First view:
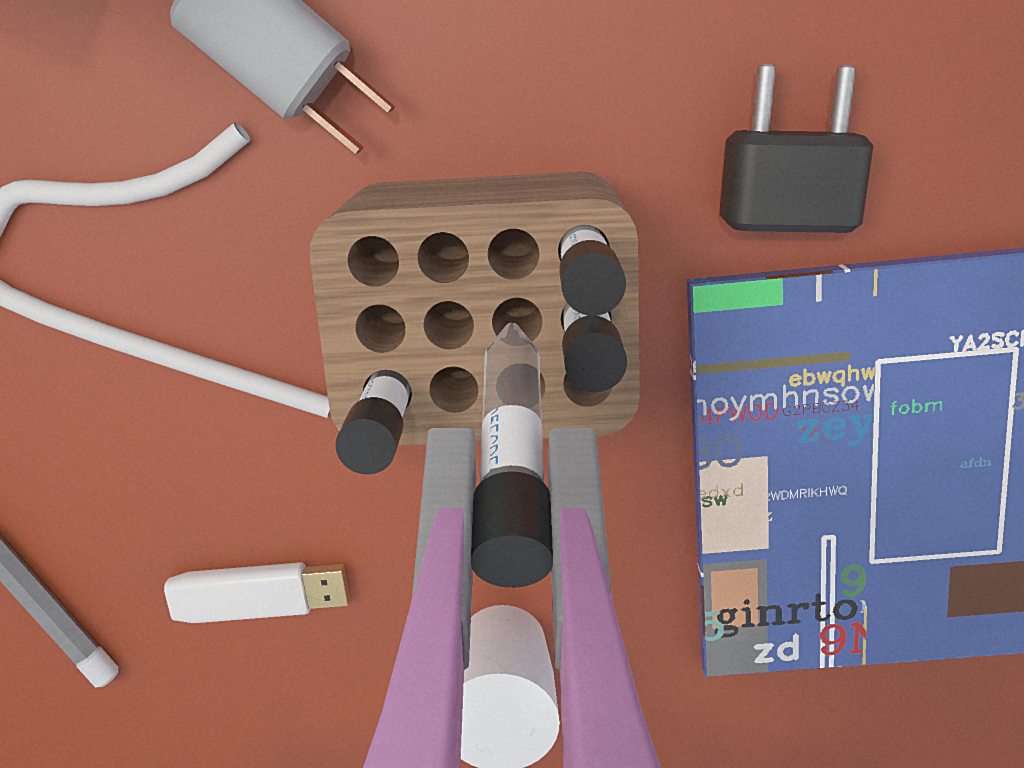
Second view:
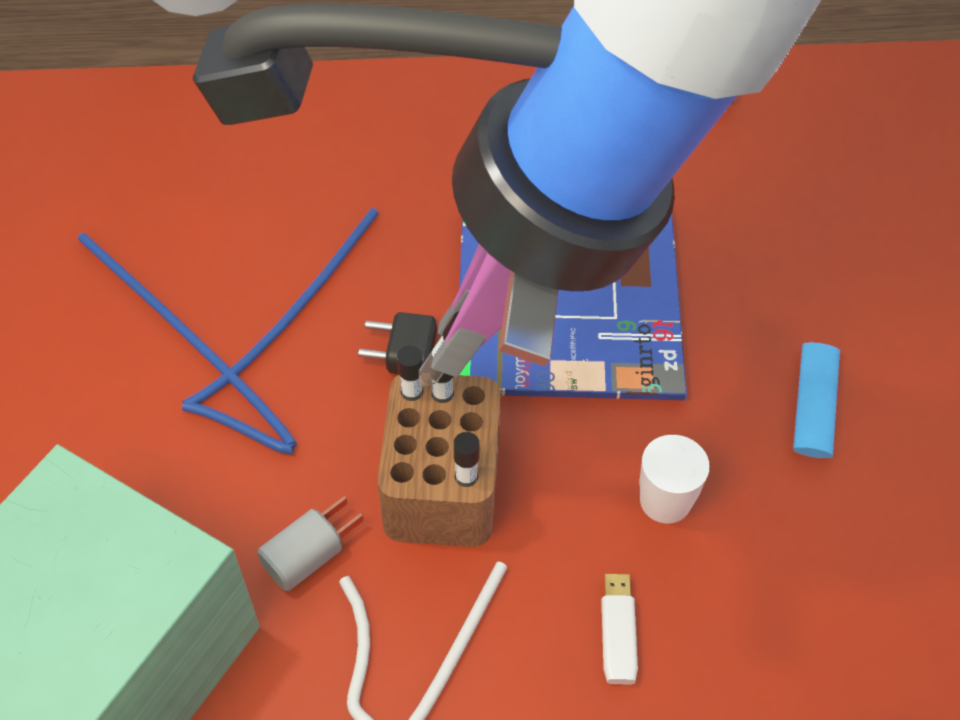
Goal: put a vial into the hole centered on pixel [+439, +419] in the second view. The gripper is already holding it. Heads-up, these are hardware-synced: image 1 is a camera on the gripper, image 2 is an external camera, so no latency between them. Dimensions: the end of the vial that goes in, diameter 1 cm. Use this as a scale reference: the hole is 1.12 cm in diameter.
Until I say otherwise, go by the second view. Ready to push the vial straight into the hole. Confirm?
No. Swing the vial's rear end 21 degrees left and 3 degrees away from the camera, pivoting on its tip. Shift the vial 7.6 mm right and 0.7 mm toward the camera. Then slide it straight in.
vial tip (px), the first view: [511, 328]
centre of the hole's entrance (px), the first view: [517, 322]
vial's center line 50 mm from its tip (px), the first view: [511, 534]
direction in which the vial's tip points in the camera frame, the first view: [0.00, -0.66, 0.75]
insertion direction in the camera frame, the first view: [0.01, -0.34, 0.94]
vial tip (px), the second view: [422, 384]
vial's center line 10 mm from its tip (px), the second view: [429, 373]
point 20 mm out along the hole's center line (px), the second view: [439, 397]
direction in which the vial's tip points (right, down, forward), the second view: [-0.37, 0.50, 0.78]
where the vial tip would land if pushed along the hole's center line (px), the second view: [424, 419]
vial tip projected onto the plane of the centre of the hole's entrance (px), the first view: [513, 288]

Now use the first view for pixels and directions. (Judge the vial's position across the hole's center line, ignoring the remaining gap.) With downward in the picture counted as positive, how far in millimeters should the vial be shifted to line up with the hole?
+7.6 mm

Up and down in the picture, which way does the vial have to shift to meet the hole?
Down
